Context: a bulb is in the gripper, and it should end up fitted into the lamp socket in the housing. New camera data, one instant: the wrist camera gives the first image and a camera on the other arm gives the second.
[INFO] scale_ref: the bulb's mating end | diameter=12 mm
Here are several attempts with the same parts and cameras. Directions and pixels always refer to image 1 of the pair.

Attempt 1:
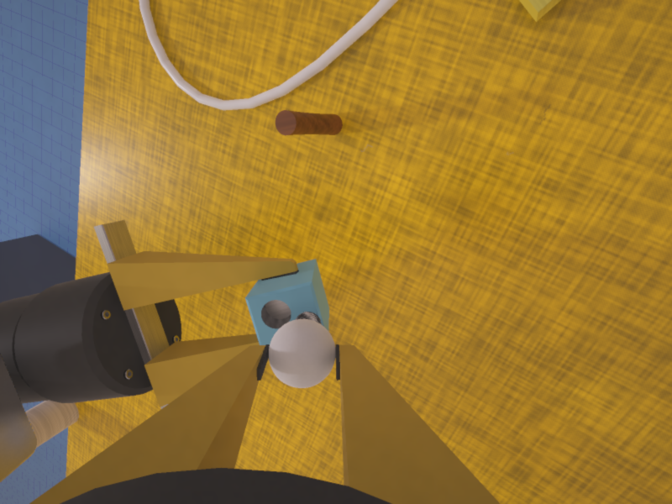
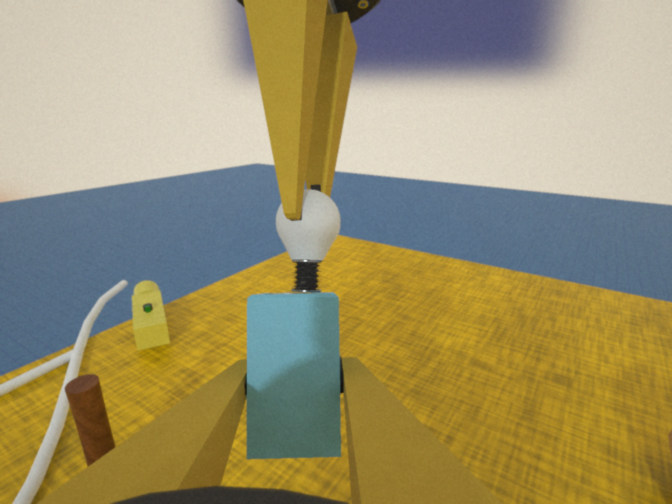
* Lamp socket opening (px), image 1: (276, 314)
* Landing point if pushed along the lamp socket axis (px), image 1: (308, 323)
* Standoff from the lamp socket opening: 0 mm

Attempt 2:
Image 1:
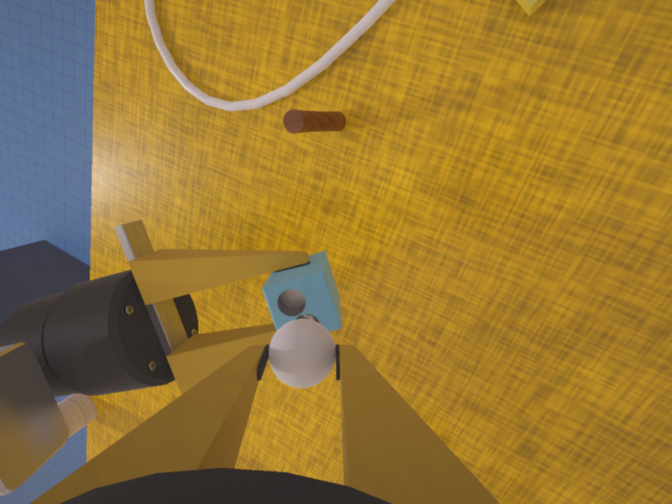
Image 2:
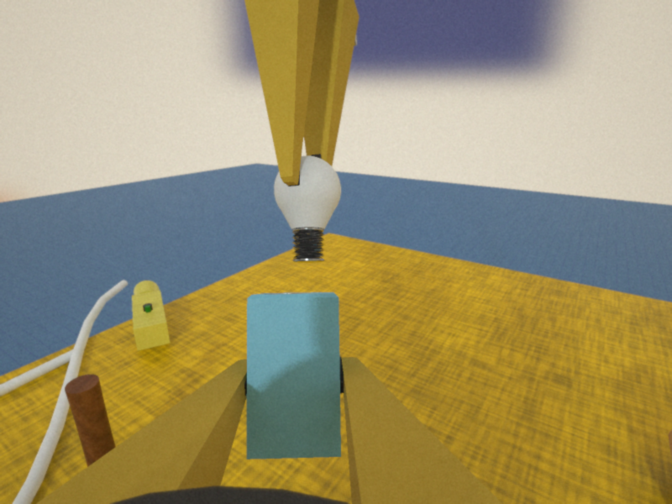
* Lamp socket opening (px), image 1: (291, 302)
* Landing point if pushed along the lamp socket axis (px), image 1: (308, 316)
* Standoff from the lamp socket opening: 11 mm

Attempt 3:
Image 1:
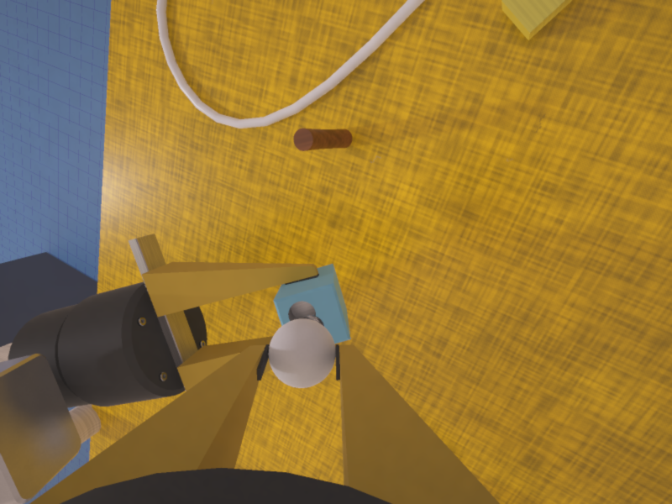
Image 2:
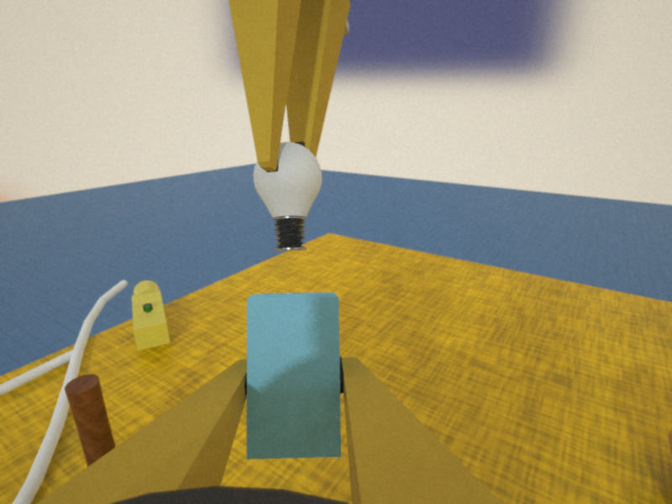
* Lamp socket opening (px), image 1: (302, 314)
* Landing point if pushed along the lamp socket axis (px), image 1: (313, 316)
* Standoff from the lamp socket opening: 16 mm
